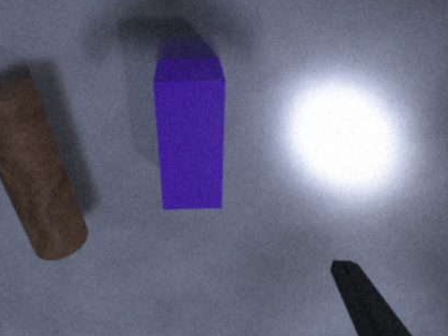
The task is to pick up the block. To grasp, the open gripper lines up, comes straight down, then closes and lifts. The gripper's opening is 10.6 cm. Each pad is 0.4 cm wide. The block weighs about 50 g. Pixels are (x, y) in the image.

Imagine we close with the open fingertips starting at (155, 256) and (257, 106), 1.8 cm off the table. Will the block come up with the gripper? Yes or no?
No
